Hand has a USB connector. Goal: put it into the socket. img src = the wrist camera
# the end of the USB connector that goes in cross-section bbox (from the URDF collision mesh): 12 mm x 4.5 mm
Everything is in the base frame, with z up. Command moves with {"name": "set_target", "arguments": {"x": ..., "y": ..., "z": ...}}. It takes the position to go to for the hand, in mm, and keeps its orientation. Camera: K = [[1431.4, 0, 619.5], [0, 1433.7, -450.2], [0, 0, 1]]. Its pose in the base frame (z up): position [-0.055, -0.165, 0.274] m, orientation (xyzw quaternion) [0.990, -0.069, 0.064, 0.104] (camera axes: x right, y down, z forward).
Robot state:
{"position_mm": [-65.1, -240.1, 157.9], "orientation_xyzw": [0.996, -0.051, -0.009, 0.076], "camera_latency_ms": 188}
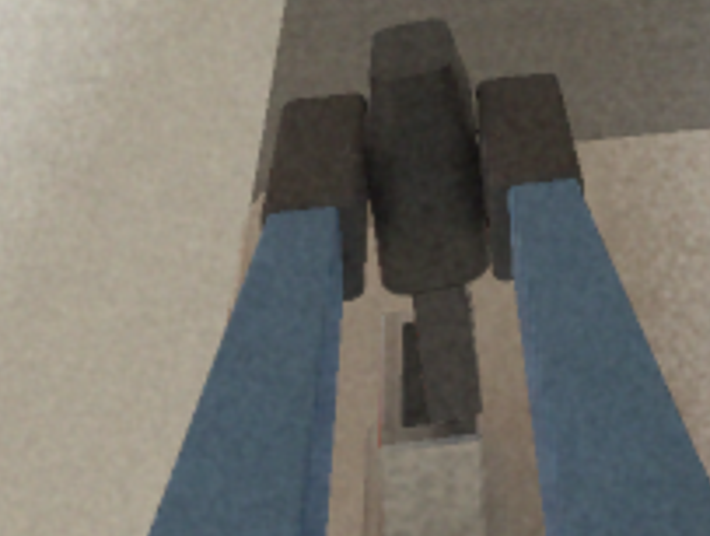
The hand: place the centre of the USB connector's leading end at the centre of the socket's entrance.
{"name": "set_target", "arguments": {"x": -67.4, "y": -241.0, "z": 155.4}}
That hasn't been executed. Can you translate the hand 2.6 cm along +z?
{"name": "set_target", "arguments": {"x": -65.1, "y": -240.1, "z": 183.9}}
